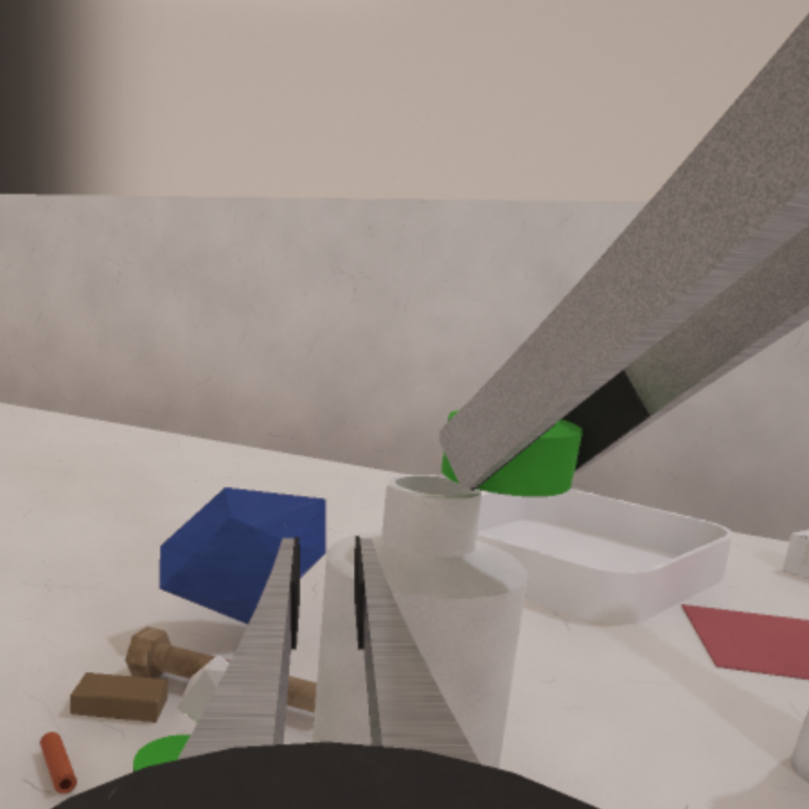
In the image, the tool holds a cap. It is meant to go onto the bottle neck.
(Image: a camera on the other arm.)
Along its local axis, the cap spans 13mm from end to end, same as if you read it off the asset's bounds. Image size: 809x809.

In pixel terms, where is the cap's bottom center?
(504, 478)

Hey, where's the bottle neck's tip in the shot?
(434, 484)

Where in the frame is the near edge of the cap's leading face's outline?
(505, 495)

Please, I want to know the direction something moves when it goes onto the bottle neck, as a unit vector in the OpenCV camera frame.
[-0.05, 0.95, 0.31]

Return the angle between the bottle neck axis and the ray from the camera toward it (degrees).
76.7

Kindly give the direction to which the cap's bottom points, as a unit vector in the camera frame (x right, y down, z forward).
[-0.07, 0.94, 0.34]

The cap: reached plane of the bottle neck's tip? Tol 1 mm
No

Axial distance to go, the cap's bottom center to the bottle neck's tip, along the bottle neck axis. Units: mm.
6.3 mm

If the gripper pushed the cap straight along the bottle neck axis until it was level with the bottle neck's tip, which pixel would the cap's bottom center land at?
(501, 505)

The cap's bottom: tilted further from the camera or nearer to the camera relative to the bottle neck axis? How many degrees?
1.8° further

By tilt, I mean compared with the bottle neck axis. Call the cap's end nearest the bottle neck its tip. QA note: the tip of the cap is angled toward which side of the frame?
Left

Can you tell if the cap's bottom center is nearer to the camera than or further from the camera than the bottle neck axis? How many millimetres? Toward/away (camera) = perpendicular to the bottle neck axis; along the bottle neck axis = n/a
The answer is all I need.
13.4 mm nearer

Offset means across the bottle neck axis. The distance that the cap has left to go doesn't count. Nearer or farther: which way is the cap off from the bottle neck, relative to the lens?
Nearer
